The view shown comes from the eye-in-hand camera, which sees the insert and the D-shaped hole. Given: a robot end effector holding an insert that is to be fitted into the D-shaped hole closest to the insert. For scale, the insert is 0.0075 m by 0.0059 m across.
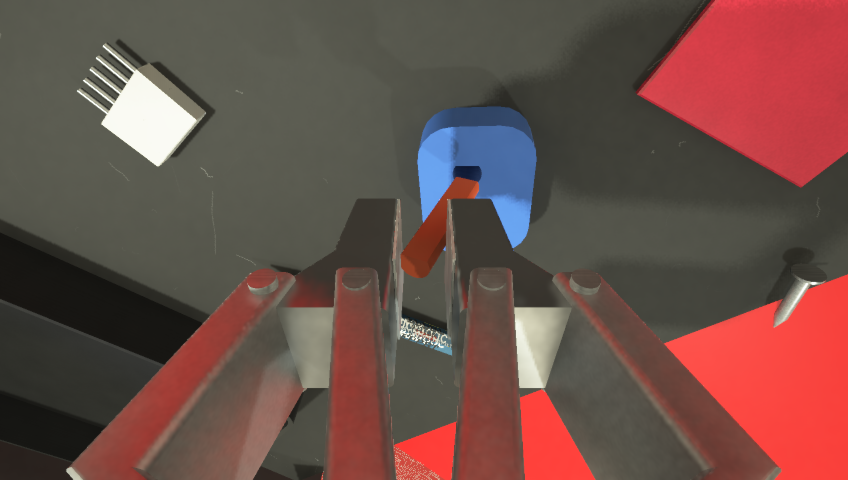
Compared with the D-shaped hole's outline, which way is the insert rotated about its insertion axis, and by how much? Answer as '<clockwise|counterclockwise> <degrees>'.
clockwise 4
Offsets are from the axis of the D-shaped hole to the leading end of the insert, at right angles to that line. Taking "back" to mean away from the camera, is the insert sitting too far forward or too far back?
too far forward
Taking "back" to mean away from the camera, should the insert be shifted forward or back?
back
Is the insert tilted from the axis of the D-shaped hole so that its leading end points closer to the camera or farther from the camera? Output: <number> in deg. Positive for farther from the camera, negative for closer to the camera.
0
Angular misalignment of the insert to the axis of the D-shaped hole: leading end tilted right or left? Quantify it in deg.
19° right
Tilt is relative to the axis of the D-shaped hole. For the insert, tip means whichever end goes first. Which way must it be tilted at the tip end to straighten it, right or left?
left
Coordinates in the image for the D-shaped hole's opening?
(467, 174)
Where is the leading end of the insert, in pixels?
(466, 185)
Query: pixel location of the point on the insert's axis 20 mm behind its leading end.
(439, 226)
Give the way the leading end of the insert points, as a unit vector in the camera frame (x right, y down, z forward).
[0.40, -0.60, 0.69]
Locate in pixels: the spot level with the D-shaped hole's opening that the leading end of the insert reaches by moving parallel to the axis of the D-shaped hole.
(466, 171)
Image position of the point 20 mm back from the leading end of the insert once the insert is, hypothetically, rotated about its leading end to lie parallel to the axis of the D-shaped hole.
(465, 229)
